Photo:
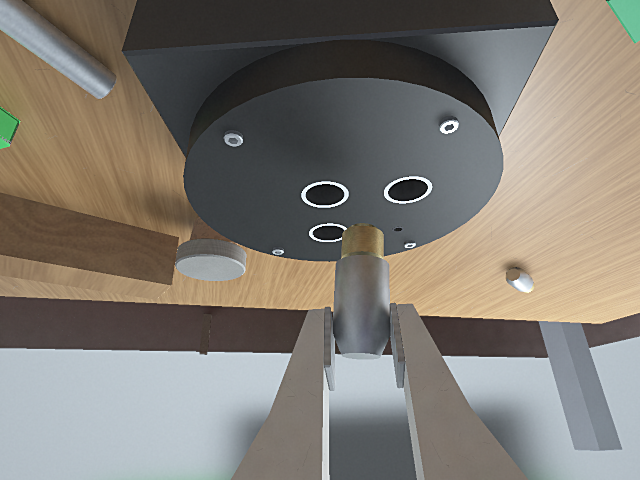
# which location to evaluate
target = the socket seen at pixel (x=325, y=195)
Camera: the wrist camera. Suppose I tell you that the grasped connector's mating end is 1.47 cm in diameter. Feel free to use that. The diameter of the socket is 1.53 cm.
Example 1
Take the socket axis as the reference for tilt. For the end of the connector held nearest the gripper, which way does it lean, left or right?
left

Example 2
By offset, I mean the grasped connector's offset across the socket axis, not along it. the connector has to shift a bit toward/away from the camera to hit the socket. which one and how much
away, 2.7 mm

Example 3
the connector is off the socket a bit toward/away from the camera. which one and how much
toward, 2.7 mm

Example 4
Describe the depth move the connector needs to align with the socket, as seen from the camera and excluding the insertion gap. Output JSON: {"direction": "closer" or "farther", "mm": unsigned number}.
{"direction": "farther", "mm": 2.7}

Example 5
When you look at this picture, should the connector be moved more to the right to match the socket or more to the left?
left

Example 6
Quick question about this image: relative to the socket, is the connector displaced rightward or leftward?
It's displaced rightward.

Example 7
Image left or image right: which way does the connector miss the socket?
Image right
